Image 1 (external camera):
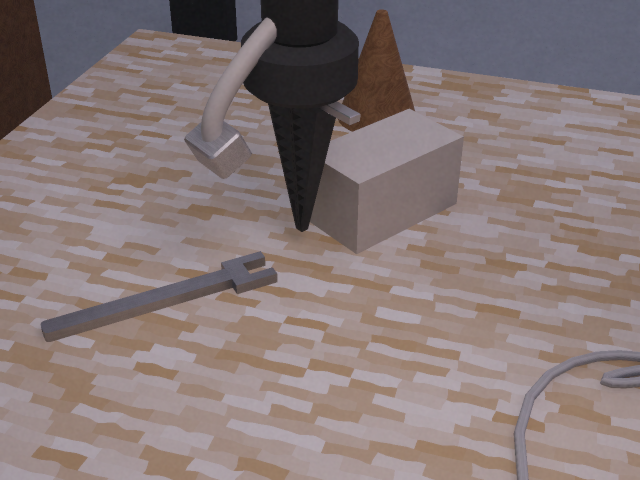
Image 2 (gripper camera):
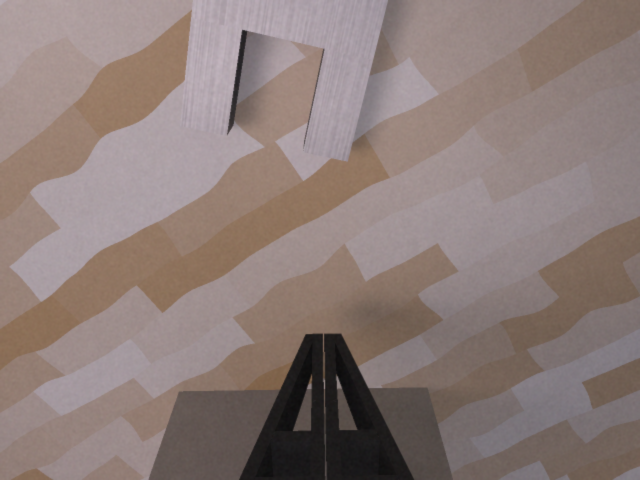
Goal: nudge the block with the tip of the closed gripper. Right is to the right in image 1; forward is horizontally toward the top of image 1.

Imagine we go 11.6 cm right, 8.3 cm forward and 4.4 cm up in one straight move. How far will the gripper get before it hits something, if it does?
About 2.1 cm
